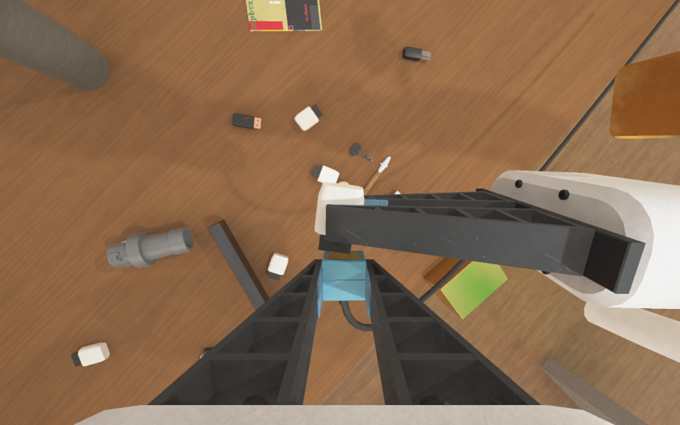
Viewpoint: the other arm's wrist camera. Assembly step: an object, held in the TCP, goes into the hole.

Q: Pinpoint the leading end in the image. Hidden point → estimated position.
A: [334, 249]

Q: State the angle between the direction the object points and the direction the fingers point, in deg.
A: 84.6°

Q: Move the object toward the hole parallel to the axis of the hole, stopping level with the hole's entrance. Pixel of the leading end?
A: [334, 255]

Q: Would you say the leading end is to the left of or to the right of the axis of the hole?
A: Left

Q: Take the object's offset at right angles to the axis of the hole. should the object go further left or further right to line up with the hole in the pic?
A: further right

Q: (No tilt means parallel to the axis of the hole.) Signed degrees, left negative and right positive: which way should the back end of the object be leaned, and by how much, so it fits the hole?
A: -7.5°

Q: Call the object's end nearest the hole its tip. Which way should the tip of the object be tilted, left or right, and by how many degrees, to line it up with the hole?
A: Right, 7.5 degrees

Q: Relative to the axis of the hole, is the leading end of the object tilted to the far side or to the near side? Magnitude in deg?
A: Far side, 0.2°
